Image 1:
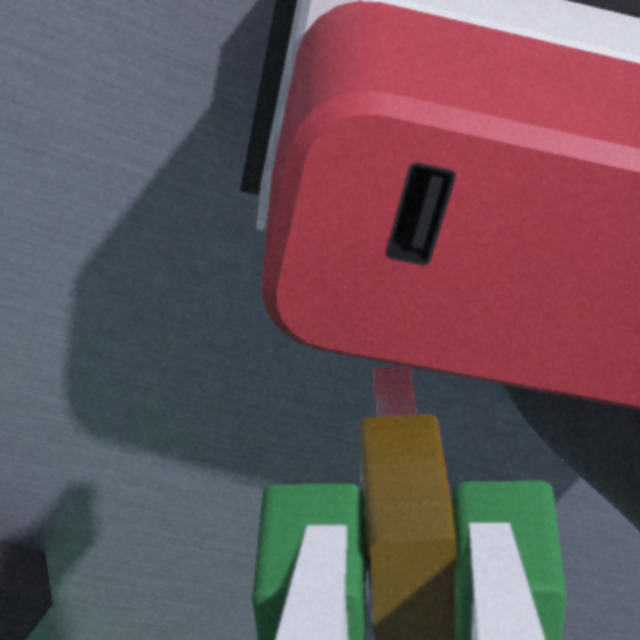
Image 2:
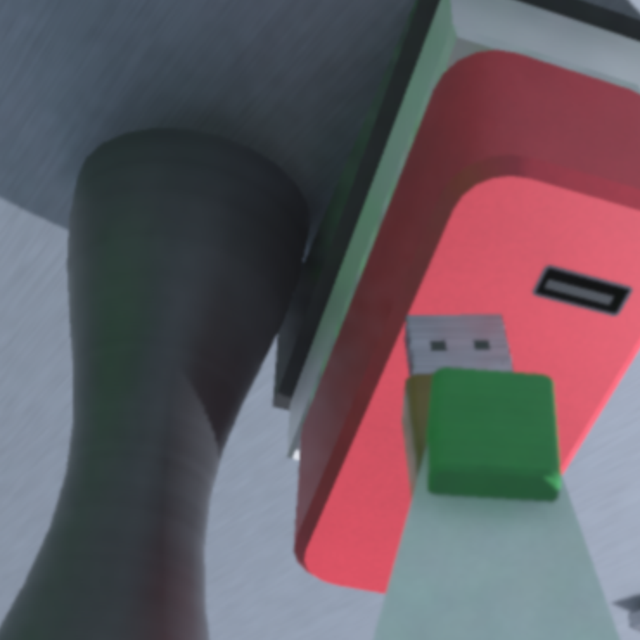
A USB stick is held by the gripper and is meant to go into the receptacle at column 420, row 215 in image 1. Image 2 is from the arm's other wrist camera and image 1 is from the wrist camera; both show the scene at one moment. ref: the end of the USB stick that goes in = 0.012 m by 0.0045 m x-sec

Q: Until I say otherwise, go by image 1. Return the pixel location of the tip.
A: (392, 408)
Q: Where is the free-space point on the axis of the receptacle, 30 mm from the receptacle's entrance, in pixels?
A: (432, 366)
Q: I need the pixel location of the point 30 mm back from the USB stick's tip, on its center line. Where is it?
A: (411, 572)
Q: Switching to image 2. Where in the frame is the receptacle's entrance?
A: (582, 291)
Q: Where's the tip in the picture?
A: (452, 326)
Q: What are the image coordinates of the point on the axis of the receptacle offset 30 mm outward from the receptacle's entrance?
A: (611, 451)
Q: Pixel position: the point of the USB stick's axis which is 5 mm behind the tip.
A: (457, 354)
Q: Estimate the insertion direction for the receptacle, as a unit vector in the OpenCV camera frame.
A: [-0.06, -0.70, 0.71]
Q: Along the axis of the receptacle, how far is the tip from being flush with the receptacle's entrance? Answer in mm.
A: 13.0 mm
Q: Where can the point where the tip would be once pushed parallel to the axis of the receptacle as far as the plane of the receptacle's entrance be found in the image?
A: (448, 261)
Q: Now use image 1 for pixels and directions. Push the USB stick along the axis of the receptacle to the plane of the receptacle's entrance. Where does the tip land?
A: (389, 345)
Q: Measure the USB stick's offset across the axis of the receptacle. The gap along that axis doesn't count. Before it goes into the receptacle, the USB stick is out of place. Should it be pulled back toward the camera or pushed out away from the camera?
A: Pulled back
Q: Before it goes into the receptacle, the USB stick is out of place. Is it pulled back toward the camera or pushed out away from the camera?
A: Pushed out
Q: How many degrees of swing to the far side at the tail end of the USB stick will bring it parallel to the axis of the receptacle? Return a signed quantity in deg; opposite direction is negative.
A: +5
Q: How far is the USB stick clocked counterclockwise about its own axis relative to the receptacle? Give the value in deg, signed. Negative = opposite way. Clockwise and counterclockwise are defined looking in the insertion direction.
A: +15
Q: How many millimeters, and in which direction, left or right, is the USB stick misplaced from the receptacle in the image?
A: 4.6 mm, left
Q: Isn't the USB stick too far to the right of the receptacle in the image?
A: No
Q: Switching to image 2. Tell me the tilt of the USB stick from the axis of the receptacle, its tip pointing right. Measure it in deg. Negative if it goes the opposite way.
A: -4
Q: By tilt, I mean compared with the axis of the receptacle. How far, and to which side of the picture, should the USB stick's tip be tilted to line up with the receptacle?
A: 4° to the right
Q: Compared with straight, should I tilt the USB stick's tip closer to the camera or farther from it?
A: Farther from the camera.
